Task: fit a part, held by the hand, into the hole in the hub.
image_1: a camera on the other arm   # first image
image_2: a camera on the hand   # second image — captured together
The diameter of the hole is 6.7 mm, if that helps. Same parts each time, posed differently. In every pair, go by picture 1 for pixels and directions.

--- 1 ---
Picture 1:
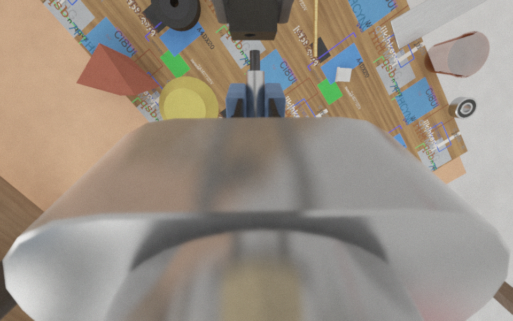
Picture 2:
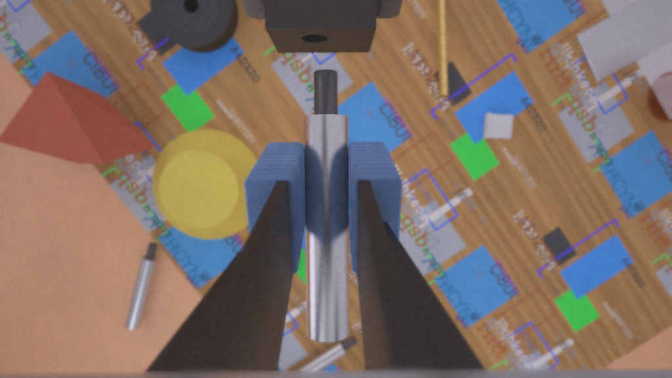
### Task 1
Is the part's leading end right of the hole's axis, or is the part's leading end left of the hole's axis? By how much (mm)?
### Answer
3 mm right

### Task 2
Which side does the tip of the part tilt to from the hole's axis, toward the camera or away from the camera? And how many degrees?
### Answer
0 degrees

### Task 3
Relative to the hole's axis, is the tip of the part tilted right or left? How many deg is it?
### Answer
0 degrees

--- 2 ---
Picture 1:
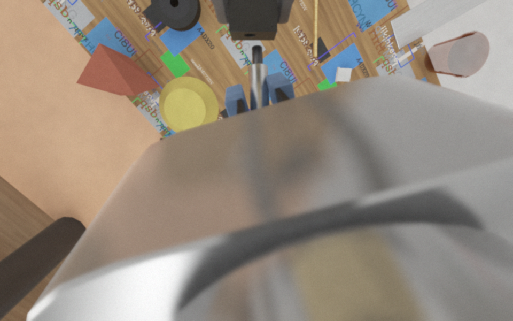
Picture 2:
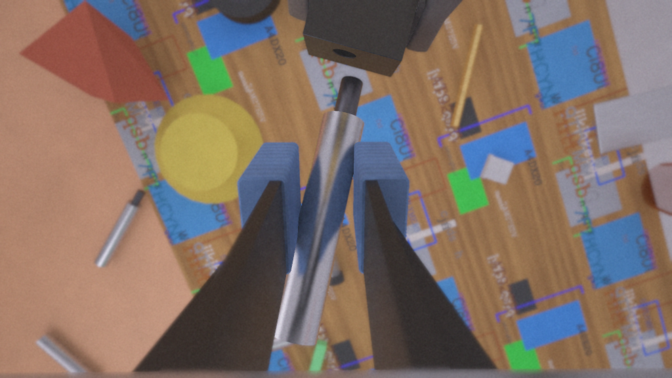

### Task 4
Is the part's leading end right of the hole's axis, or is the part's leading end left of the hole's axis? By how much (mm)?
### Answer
4 mm right

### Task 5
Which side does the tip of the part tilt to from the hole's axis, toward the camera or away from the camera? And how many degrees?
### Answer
14 degrees away

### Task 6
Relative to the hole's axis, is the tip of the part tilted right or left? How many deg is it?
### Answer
2 degrees left

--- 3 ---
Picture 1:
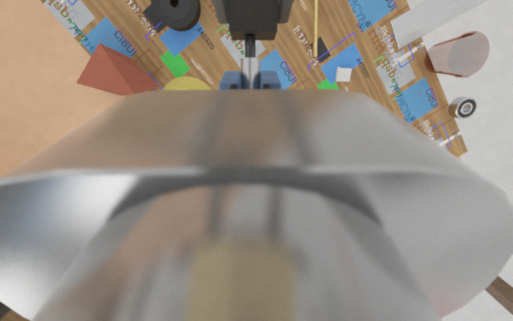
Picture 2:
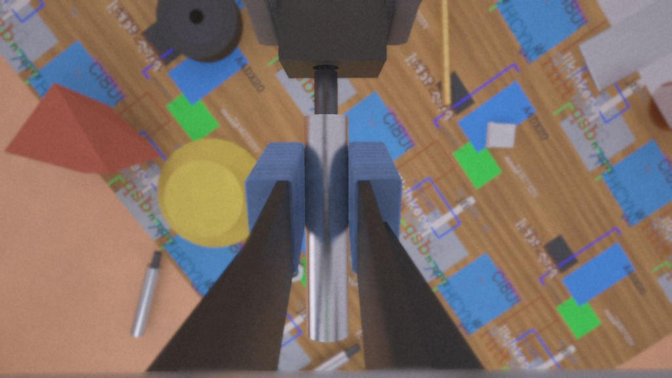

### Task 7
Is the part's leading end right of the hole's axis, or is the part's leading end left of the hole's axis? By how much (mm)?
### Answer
0 mm

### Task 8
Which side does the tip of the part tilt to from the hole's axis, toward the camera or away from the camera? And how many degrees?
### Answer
0 degrees

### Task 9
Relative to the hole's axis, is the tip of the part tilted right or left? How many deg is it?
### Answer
0 degrees

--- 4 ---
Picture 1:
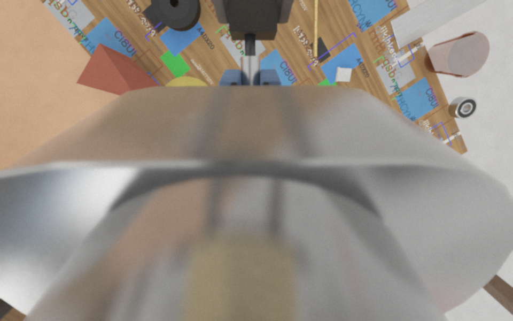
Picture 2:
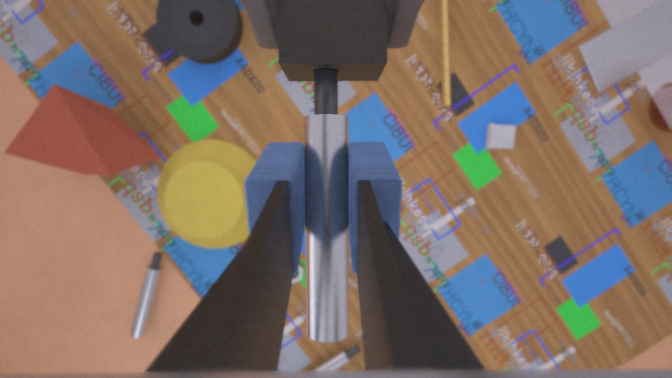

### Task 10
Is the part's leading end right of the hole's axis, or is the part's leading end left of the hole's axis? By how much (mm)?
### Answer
0 mm

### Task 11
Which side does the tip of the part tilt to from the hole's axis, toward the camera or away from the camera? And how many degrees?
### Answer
0 degrees

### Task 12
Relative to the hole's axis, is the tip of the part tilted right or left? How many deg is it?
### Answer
0 degrees

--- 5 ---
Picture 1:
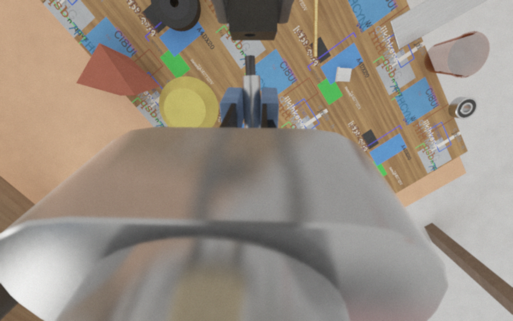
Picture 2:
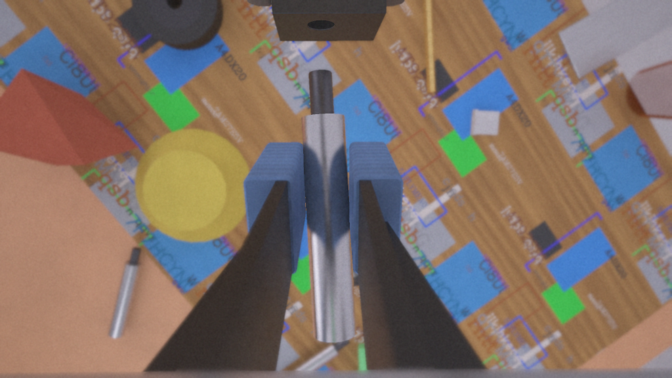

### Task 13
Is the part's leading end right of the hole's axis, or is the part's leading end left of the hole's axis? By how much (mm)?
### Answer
0 mm

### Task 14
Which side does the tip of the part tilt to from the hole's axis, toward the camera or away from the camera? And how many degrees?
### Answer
1 degree away

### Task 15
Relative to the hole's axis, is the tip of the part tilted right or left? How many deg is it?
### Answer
2 degrees left

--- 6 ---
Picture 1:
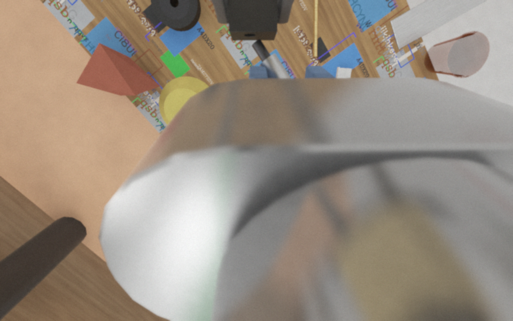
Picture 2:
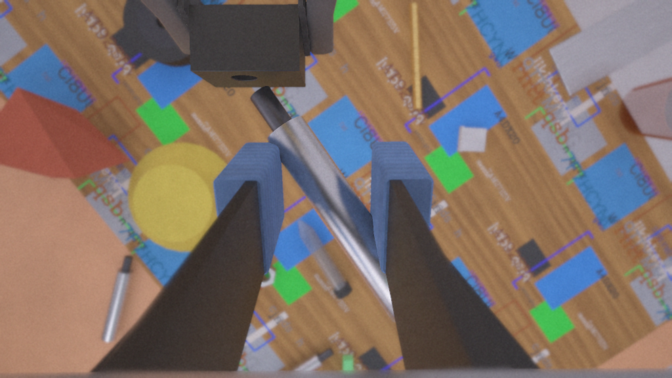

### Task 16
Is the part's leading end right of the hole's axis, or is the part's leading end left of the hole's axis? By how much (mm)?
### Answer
3 mm right

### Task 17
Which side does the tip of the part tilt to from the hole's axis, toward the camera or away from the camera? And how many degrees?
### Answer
4 degrees away

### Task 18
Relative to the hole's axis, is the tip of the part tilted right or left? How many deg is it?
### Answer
35 degrees left
